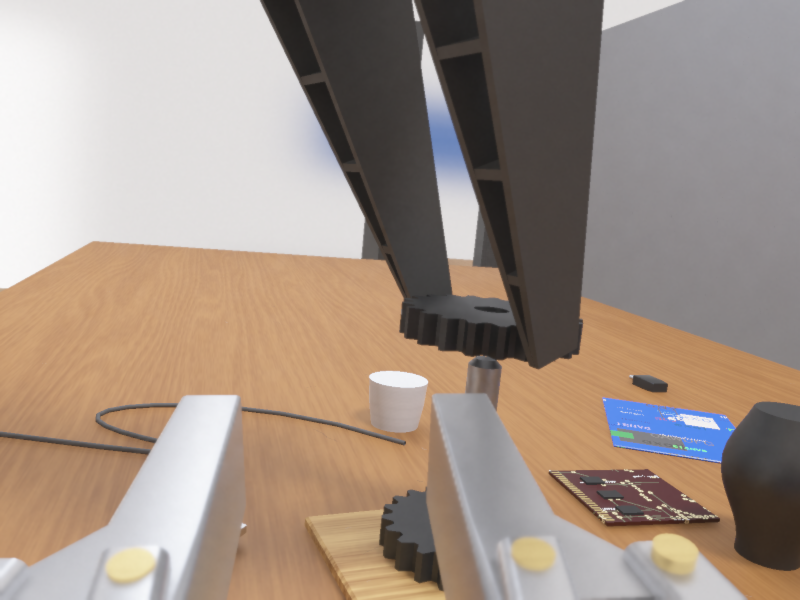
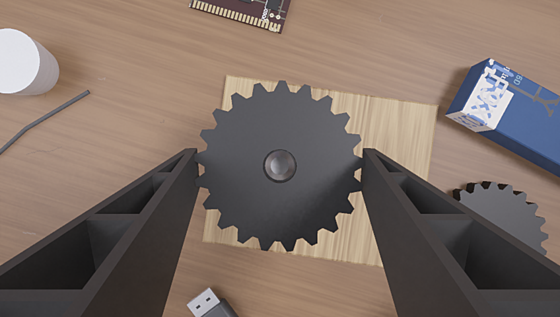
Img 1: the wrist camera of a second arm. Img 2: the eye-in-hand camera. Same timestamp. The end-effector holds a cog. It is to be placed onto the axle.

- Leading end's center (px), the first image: (488, 339)
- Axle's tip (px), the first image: (485, 358)
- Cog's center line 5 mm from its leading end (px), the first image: (490, 323)
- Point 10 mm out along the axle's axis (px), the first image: (489, 327)
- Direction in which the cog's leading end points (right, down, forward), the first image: [-0.09, 0.98, 0.16]
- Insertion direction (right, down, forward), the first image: [-0.09, 0.98, 0.16]
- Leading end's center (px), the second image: (279, 165)
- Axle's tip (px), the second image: (279, 165)
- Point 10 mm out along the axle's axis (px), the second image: (279, 166)
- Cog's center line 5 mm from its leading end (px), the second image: (279, 166)
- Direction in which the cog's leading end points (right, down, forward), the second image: [0.00, 0.00, 1.00]
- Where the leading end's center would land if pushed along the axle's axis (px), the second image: (279, 165)
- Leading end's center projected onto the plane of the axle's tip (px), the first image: (485, 358)
